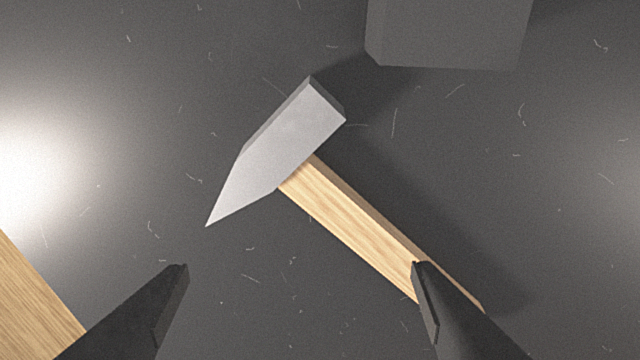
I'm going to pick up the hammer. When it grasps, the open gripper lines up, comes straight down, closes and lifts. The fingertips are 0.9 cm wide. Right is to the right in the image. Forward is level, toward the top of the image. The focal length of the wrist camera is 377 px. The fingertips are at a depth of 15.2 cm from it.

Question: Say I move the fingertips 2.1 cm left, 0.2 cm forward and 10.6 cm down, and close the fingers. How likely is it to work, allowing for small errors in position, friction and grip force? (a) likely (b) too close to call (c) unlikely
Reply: b
